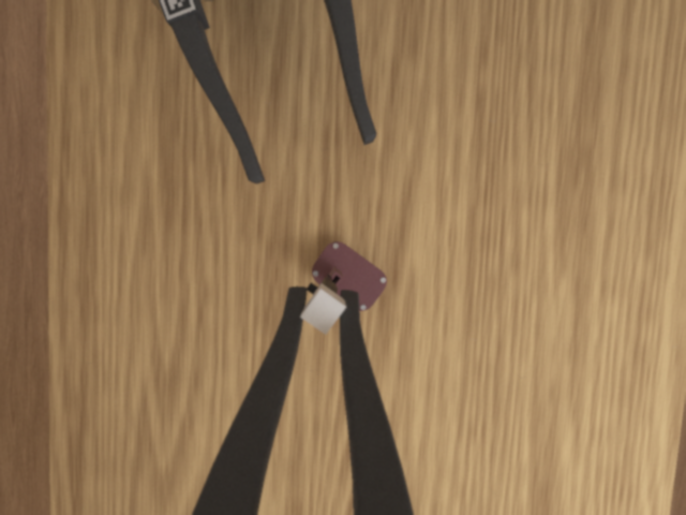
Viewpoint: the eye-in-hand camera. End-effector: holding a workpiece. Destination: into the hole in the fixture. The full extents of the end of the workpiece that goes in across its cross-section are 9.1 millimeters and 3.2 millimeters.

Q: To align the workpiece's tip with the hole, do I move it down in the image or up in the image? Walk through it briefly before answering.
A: Leading end at (325, 281), hole at (334, 282)
Gap along the axis ≈ 16.3 mm
Pushed straight in, it lands at (325, 277)
Its miss has a component of 4.5 px up in the image
Scale that way ≈ 1.48 px/mm
Offset = 4.5 / 1.48 = 3.0 mm
Answer: down

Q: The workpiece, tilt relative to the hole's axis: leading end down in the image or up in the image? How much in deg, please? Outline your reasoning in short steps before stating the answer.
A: Leading end at (325, 281)
50 mm back along its center line: (324, 297)
If it were straight, that would be at (324, 297)
The difference has a component of 0.0 px down in the image
At about 2.2 px/mm, that's 0.0 / 2.2 = 0.0 mm
Its tail end leans asin(0.0 / 50) = 0° that way
Answer: 0°

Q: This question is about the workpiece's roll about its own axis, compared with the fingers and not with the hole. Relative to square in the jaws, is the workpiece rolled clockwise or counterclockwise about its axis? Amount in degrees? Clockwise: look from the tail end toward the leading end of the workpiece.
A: clockwise, 31°
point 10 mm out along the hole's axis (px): (334, 284)
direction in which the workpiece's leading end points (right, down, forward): [-0.05, -0.07, 1.00]
